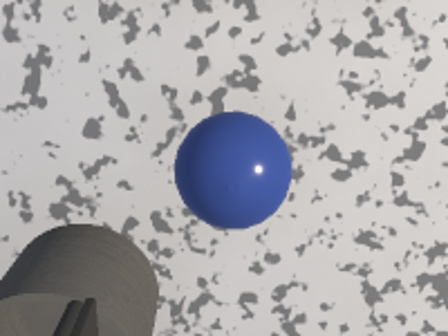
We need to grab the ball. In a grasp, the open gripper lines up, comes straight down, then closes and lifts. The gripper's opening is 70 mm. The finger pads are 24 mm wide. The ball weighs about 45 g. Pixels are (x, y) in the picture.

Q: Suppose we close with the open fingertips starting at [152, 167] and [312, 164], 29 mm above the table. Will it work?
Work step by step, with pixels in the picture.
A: Way in: clear.
The fingers overlap it by 23 mm from their tips.
Width at the pads: 50 mm
Once gripped, the pads press on it about 10° from head-on.
Weight: about 45 g
Center of mass: [233, 170], 3 mm horizontally from the middle of where it's gripped
The pads can hold that.
Answer: Yes.
